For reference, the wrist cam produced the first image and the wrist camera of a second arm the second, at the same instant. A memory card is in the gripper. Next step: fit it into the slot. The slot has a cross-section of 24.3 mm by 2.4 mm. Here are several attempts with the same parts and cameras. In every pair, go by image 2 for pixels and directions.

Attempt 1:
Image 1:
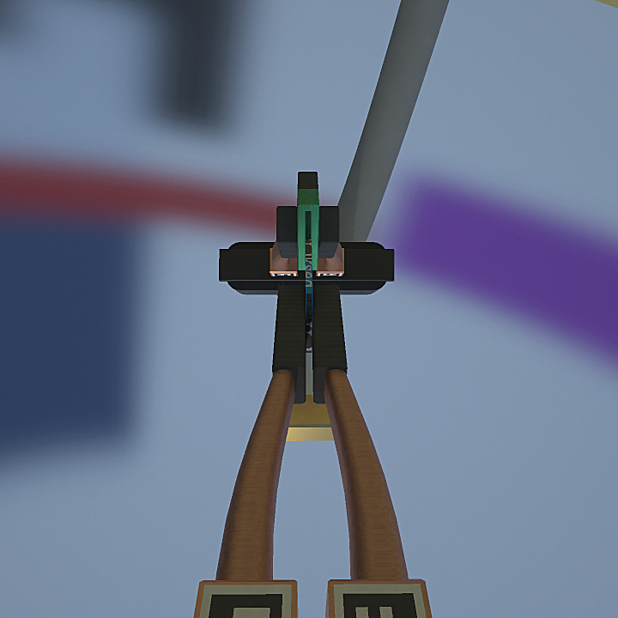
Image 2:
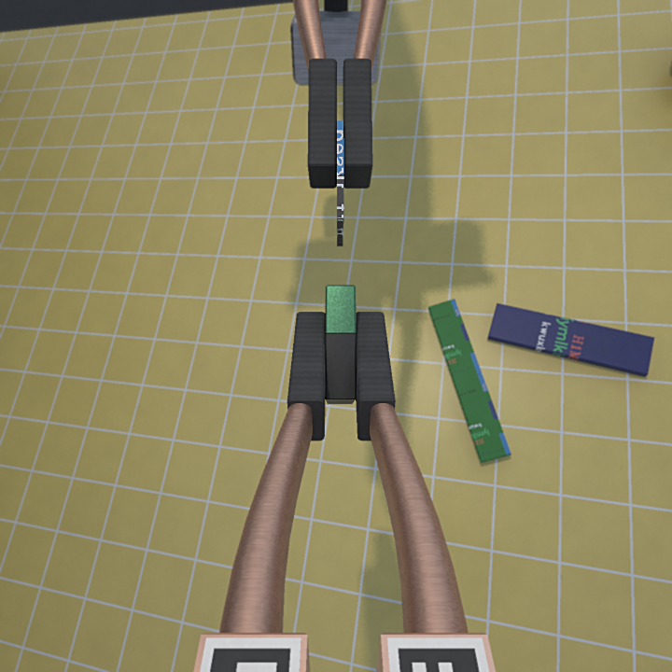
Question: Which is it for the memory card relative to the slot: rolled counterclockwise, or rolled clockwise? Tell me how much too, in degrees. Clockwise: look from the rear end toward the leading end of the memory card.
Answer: 0.0 degrees
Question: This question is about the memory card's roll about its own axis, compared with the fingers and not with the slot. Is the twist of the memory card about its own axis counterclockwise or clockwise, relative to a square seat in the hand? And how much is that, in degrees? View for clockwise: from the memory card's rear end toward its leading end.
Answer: 0.0 degrees
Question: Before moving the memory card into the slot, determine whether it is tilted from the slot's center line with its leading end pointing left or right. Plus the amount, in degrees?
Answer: 0.0 degrees
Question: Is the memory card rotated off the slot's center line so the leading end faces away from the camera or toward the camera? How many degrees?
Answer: 0.0 degrees
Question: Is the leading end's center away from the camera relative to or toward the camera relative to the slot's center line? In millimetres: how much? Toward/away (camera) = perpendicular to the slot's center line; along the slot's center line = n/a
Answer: 0.0 mm
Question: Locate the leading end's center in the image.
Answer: (340,233)

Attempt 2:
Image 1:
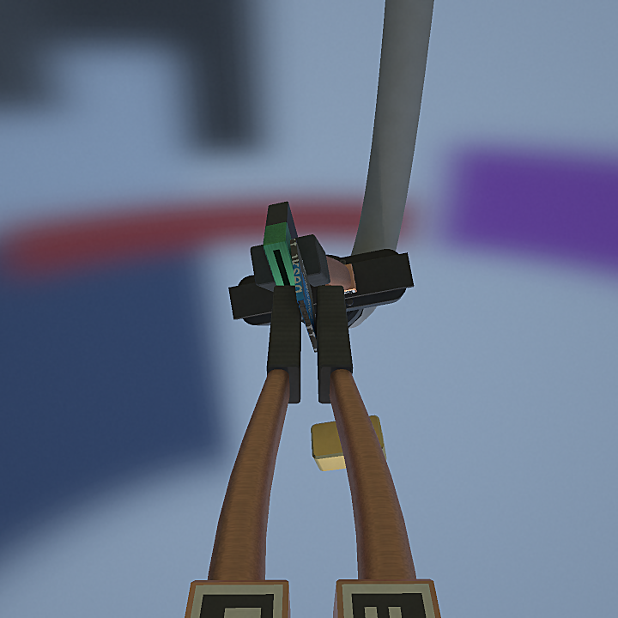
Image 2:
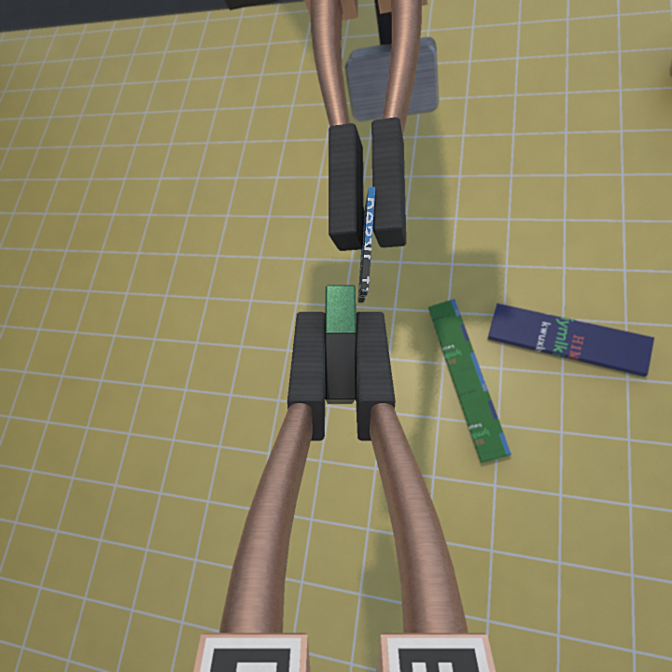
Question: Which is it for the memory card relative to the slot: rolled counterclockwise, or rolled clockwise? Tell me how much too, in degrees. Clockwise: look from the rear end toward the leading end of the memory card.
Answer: counterclockwise, 0.5 degrees
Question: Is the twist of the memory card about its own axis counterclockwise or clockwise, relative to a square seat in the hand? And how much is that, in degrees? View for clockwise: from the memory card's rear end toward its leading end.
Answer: counterclockwise, 13.4 degrees
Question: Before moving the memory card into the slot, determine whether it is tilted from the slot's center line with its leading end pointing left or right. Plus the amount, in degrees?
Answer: left, 4.2 degrees
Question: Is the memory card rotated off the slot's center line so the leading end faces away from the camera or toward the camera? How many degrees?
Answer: away, 5.3 degrees
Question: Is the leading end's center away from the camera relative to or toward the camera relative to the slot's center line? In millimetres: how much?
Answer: away, 4.9 mm
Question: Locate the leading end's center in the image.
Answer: (362,297)

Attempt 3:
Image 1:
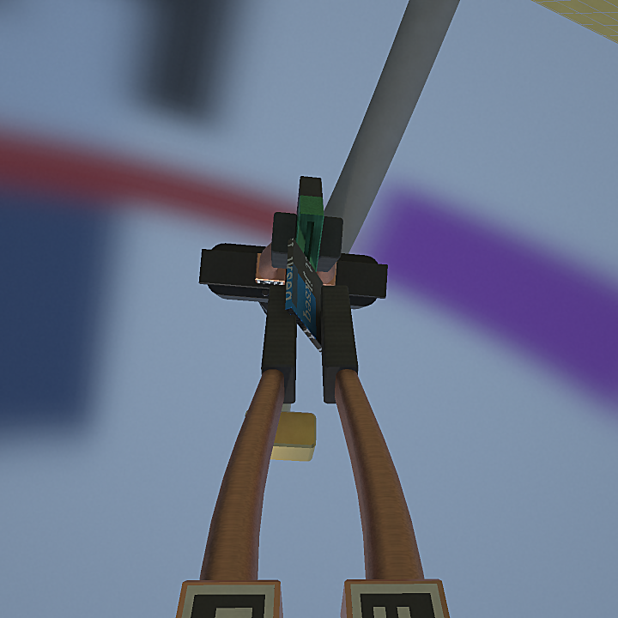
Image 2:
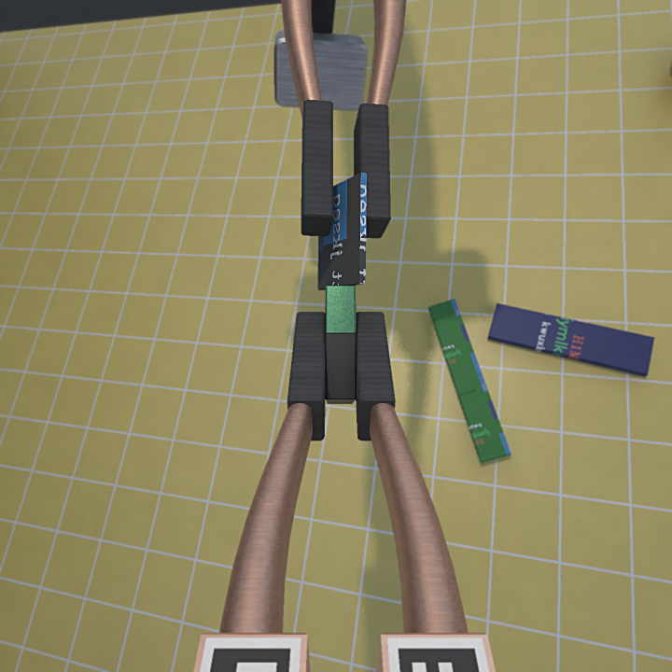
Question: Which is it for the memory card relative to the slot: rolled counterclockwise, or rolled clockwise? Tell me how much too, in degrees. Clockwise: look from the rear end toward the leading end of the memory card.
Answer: counterclockwise, 32.1 degrees
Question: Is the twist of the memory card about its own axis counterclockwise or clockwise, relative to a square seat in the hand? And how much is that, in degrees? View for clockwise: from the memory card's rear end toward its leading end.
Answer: counterclockwise, 26.4 degrees
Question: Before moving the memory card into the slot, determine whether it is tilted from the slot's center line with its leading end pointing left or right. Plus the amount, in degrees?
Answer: left, 0.9 degrees
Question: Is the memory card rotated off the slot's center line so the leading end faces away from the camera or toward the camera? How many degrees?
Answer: away, 9.8 degrees
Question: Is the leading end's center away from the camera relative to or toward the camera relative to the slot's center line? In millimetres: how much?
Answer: toward, 2.6 mm
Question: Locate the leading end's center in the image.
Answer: (340,287)
